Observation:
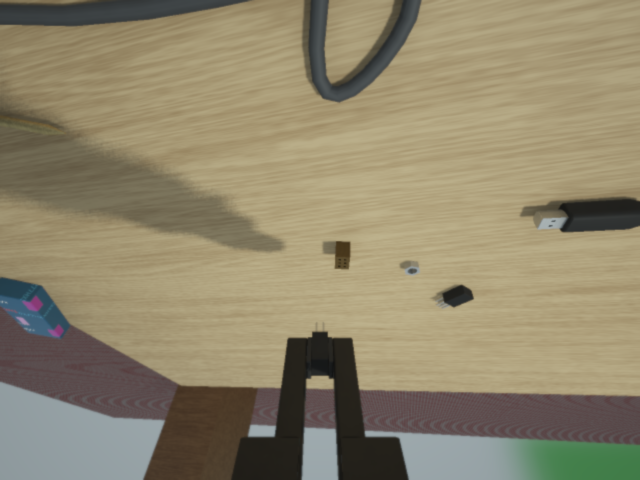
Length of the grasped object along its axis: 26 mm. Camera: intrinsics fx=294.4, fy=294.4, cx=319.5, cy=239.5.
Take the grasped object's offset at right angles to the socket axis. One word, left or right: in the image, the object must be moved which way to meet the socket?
right
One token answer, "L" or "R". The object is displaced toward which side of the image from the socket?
L
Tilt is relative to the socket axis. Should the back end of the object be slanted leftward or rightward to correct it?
It should be slanted leftward.
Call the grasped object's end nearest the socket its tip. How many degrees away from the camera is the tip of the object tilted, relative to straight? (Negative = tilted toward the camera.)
22°
